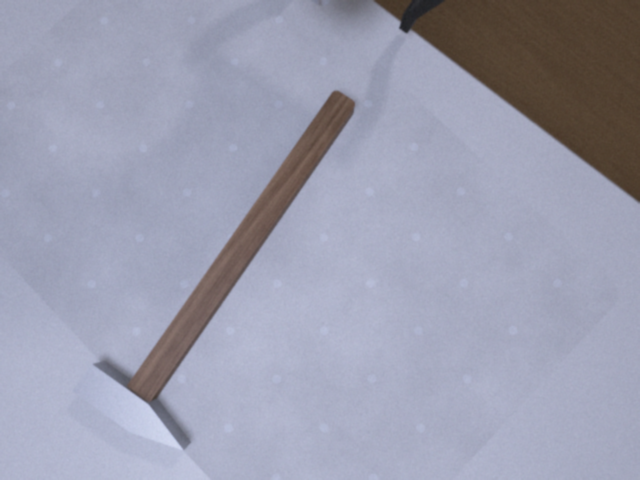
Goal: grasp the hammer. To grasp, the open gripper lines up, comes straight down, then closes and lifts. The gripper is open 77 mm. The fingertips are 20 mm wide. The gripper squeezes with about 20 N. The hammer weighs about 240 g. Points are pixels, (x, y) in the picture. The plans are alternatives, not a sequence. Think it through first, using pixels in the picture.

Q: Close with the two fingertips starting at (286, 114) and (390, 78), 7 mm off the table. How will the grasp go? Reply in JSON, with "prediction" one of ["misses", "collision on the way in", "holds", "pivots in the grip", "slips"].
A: Way in: clear.
The fingers overlap it by 8 mm from their tips.
They meet a corner or a slope.
That's too steep for friction to hold.
Answer: {"prediction": "slips"}

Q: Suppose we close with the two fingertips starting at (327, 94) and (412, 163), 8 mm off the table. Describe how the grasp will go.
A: Way in: clear.
The fingers overlap it by 8 mm from their tips.
Width at the pads: 17 mm
Once gripped, the pads press on it head-on.
Weight: about 240 g
Center of mass: (148, 375), 223 mm horizontally from the middle of where it's gripped
That's more twist than the pads can resist.
Answer: It swings in the fingers, since they grip too far from its center of mass.

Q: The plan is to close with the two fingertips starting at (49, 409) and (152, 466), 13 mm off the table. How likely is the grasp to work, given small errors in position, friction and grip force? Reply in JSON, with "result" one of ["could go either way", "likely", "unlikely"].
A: Way in: clear.
Between the pads: nothing. They close 4 mm to the side of it.
Answer: {"result": "unlikely"}

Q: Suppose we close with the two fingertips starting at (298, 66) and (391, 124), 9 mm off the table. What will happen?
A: Way in: clear.
The fingers overlap it by 6 mm from their tips.
Width at the pads: 17 mm
Once gripped, the pads press on it head-on.
Weight: about 240 g
Center of mass: (148, 375), 226 mm horizontally from the middle of where it's gripped
That's more twist than the pads can resist.
Answer: It swings in the fingers, since they grip too far from its center of mass.

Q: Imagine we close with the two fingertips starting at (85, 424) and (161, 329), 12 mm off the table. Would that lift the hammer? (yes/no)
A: Way in: a finger hits the hammer at (172, 336).
Answer: no

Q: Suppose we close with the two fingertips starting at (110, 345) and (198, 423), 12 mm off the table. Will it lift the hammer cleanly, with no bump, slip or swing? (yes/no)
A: Way in: clear.
The fingers overlap it by 9 mm from their tips.
Width at the pads: 19 mm
Once gripped, the pads press on it head-on.
Weight: about 240 g
Center of mass: (148, 375), 5 mm horizontally from the middle of where it's gripped
The pads can hold that.
Answer: yes
